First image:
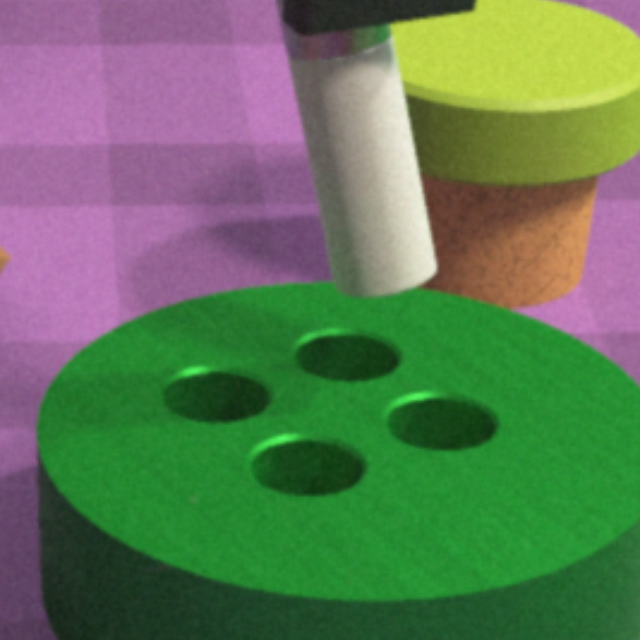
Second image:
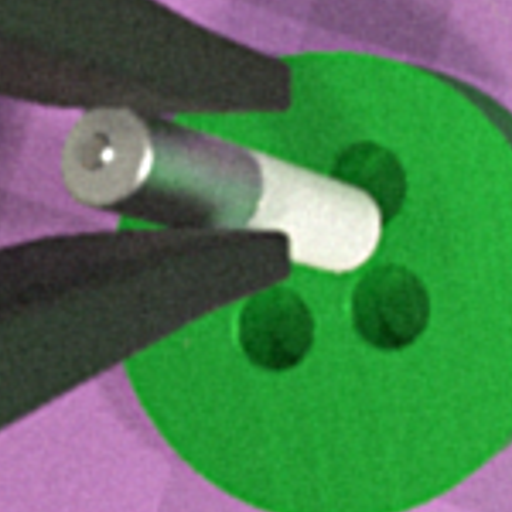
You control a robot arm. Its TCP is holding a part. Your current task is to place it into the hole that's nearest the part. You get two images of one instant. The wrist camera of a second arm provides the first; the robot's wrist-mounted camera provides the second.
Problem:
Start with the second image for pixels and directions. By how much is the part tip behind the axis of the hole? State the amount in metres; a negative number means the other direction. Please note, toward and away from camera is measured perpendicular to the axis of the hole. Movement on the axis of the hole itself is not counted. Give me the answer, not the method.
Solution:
-0.001
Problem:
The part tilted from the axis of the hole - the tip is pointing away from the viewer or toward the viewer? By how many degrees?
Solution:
Toward, 8.6 deg
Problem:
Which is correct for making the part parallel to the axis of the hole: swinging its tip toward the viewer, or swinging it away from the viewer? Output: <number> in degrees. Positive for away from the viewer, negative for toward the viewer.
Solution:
8.6
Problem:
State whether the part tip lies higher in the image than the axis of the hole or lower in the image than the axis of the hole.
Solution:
Lower
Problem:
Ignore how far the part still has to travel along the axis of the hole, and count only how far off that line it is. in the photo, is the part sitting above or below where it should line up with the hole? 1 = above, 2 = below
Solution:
2
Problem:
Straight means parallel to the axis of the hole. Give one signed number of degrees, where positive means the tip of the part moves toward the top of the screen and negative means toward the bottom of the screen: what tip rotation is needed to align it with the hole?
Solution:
12.3
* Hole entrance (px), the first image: [346, 354]
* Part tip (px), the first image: [386, 280]
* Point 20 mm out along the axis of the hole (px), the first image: [354, 180]
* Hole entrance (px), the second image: [364, 185]
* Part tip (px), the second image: [343, 229]
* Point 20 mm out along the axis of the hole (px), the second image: [302, 187]
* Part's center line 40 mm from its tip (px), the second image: [130, 162]
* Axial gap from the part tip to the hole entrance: 0.011 m
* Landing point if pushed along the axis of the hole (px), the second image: [375, 225]
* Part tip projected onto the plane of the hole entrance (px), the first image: [380, 374]
